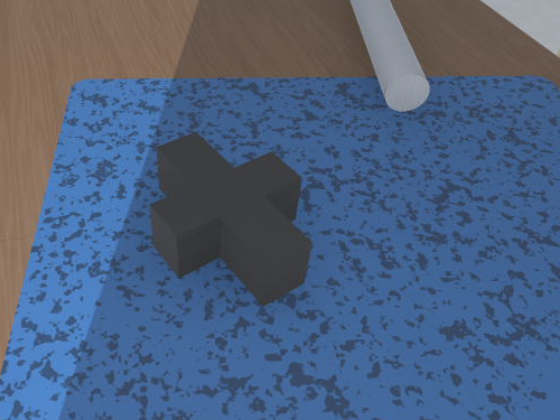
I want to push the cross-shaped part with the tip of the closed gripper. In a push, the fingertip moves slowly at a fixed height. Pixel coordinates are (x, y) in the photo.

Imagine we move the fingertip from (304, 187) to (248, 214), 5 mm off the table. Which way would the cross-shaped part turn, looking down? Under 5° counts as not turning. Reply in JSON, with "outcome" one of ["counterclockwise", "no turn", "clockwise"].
{"outcome": "no turn"}
